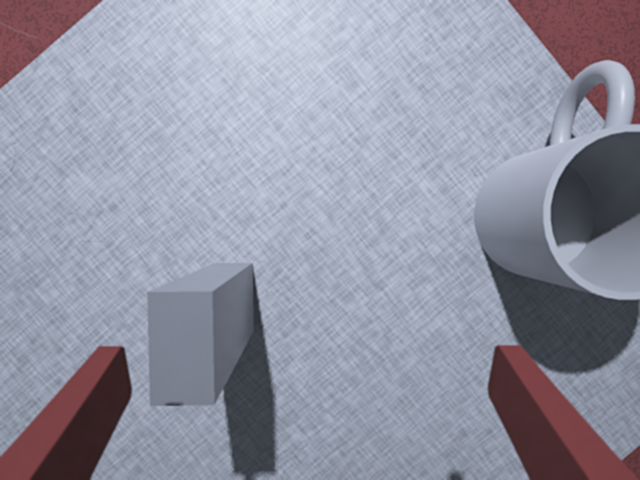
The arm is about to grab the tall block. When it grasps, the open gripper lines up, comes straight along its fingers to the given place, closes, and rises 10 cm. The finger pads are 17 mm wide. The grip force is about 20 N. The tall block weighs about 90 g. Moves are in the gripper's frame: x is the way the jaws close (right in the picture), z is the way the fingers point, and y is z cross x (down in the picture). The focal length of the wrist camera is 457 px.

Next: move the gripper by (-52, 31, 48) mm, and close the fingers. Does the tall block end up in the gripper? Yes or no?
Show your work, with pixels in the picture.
Open fingertips: (52, 355) and (305, 354)
Their height above the table: 89 mm
Way in: clear.
The fingers overlap it by 23 mm from their tips.
Width at the pads: 23 mm
Once gripped, the pads press on it head-on.
Weight: about 90 g
Center of mass: (214, 316)
The pads can hold that.
Answer: Yes

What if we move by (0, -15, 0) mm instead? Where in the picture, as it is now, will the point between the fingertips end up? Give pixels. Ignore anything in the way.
(311, 320)

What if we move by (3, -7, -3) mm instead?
(323, 351)
